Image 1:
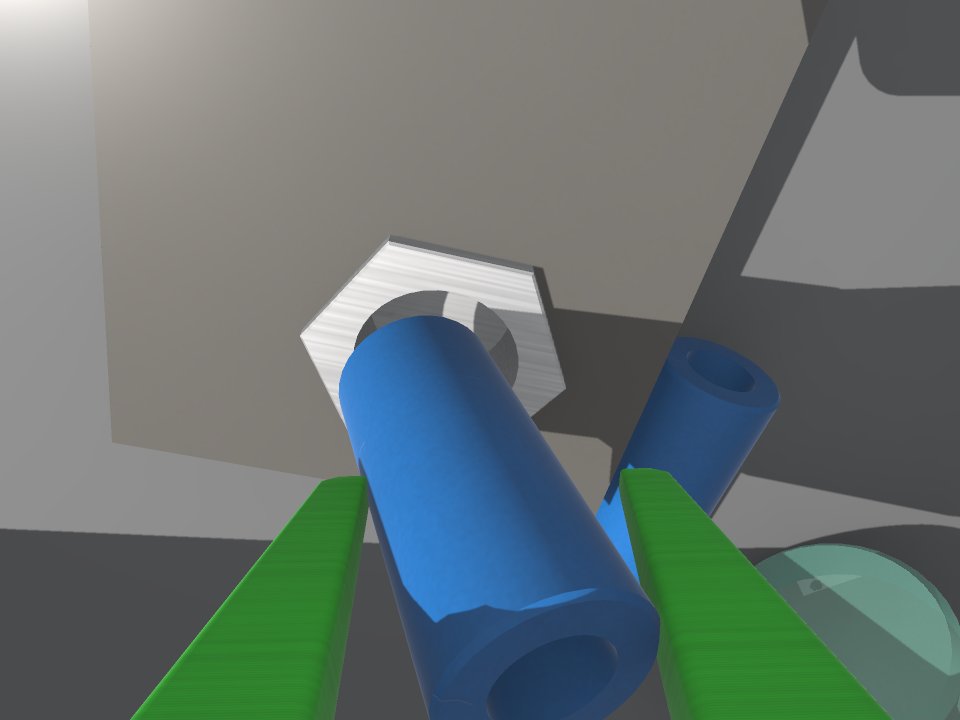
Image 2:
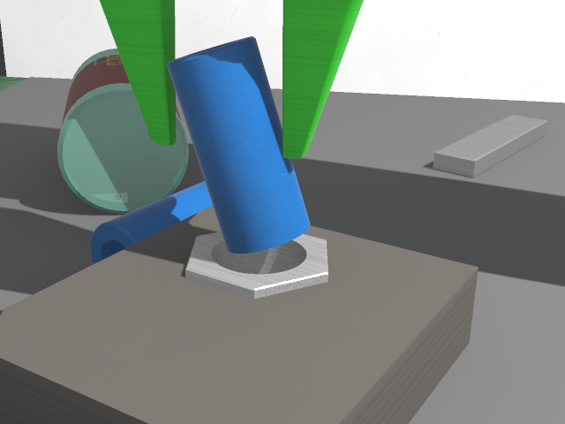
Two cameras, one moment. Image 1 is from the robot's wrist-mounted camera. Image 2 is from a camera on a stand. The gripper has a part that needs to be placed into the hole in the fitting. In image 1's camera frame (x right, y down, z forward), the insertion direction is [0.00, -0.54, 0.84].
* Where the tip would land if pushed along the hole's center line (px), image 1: (419, 364)
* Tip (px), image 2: (268, 235)
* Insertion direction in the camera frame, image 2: [-0.02, 0.93, 0.37]
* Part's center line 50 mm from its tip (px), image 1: (543, 663)
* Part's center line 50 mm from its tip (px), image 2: (213, 57)
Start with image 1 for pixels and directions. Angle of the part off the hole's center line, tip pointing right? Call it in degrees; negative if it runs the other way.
-18.3
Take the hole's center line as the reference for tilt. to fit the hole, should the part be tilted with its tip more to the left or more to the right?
right
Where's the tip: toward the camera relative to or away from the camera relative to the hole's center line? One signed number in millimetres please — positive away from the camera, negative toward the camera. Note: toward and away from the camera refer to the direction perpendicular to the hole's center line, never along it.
+0.4
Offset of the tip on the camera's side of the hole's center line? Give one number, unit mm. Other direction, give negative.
-0.4
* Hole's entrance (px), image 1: (436, 364)
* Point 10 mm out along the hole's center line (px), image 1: (432, 400)
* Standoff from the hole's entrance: 5.6 mm
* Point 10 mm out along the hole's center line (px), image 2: (259, 219)
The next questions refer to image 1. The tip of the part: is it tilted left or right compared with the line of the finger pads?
Left
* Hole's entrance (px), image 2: (259, 253)
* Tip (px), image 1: (416, 384)
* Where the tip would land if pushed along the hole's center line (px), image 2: (268, 254)
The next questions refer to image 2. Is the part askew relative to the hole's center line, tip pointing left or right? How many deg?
Right, 17.2°
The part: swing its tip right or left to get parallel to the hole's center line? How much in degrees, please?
Left, 17.2°
